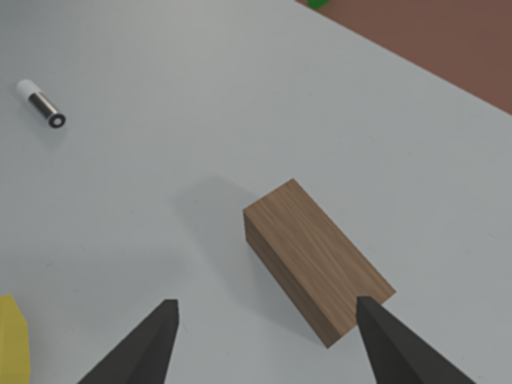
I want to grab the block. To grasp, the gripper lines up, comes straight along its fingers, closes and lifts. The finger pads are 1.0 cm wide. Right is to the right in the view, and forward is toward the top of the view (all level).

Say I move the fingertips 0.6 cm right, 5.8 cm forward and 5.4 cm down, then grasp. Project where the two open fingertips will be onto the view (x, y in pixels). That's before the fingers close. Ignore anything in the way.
(218, 229) and (333, 227)

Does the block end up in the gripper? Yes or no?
No

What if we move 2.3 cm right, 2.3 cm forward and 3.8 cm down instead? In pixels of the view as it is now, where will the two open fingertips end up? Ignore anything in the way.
(243, 278) and (378, 276)

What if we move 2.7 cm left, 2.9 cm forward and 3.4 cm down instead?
(145, 266) and (279, 264)
